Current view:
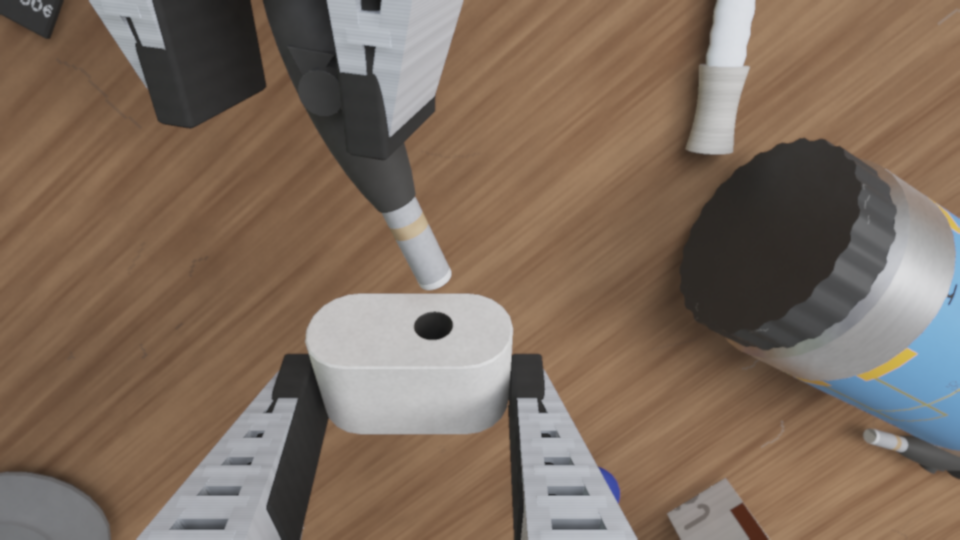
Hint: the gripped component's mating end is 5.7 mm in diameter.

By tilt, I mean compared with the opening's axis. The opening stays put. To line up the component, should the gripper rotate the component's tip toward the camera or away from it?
Rotate the tip 9.8° away from the camera.
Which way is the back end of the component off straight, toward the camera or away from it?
Away from the camera, by 9.8°.
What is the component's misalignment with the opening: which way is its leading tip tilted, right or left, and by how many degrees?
Right, 19.3 degrees
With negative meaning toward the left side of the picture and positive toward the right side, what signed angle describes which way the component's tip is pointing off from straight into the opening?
+19.3°
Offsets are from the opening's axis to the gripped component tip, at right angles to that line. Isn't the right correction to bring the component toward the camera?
Yes
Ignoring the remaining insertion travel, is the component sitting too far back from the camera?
Yes.
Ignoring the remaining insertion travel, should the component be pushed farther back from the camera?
No.
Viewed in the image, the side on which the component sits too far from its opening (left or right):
Right
